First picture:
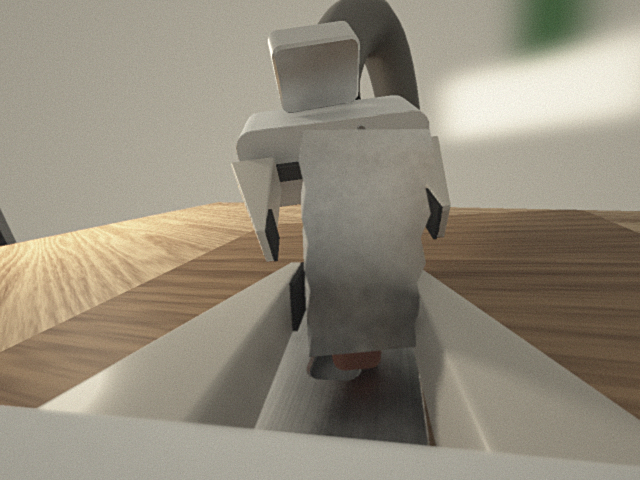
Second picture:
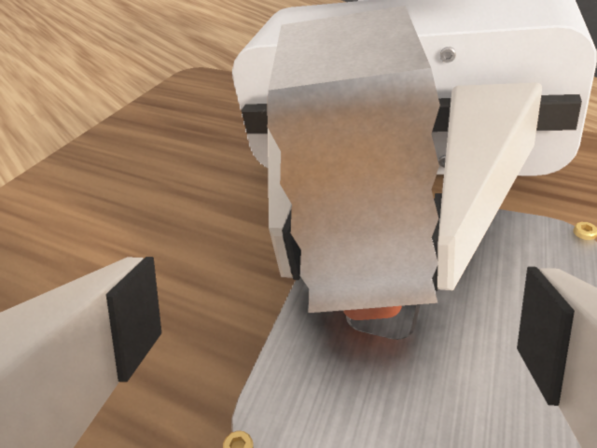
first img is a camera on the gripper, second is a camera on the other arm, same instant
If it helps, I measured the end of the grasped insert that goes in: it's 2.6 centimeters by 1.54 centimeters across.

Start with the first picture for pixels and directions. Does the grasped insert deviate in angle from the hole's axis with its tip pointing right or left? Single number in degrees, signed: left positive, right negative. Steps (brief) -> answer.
Tip at (351, 343)
50 mm back along its center line: (352, 201)
If it were straight, that would be at (334, 202)
The difference has a component of 18.0 px right
At about 3.35 px/mm, that's 18.0 / 3.35 = 5.4 mm
Its top leans asin(5.4 / 50) = 6° that way, so its tip points left
So: 6
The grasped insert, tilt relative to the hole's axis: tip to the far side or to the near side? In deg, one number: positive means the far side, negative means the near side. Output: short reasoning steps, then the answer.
If it were straight, the grasped insert would be seen about 53° from end-on
It's seen about 52° from end-on
Its top leans 53 - 52 = 1° to the near side, so its tip points to the far side
So: 1
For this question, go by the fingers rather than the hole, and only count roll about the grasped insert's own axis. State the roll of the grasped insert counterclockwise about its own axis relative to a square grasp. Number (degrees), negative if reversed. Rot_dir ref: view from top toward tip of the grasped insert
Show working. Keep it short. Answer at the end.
Across its tip, its midline runs from (331, 345) to (372, 341)
Square in the fingers, that would run from (331, 342) to (372, 344)
So it's rolled about 13° counterclockwise
So: 13
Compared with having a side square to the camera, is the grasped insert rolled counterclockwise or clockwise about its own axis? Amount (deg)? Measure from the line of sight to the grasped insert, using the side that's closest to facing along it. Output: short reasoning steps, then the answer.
Across its tip, its midline runs from (331, 345) to (372, 341)
Square to the camera, that would run from (331, 343) to (372, 344)
So it's rolled about 10° counterclockwise
So: counterclockwise, 10°
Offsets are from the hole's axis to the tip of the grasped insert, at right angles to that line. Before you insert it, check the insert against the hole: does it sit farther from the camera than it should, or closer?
Closer
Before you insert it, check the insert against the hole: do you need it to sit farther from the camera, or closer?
Farther
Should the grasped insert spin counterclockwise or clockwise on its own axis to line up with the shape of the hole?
clockwise
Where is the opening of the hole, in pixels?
(338, 348)
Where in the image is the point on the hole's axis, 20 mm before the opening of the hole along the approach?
(331, 299)
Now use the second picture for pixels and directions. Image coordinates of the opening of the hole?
(387, 294)
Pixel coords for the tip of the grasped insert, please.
(370, 285)
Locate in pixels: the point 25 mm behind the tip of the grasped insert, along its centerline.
(362, 215)
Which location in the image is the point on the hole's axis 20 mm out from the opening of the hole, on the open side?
(391, 241)
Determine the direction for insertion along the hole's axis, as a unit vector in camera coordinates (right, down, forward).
[0.06, 0.76, 0.64]
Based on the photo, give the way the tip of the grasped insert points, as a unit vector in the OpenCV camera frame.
[0.16, 0.77, 0.61]
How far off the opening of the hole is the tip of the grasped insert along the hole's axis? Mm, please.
2.4 mm
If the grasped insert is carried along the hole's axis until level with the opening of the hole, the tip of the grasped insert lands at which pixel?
(369, 290)
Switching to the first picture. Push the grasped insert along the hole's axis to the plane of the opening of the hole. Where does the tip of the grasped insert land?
(352, 349)
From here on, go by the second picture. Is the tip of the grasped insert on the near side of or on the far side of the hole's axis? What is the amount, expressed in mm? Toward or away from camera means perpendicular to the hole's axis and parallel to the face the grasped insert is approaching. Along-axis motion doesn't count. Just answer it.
far side, 0.9 mm
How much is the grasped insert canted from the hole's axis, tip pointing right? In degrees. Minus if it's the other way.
6
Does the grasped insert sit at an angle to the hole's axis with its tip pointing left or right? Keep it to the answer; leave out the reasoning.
right
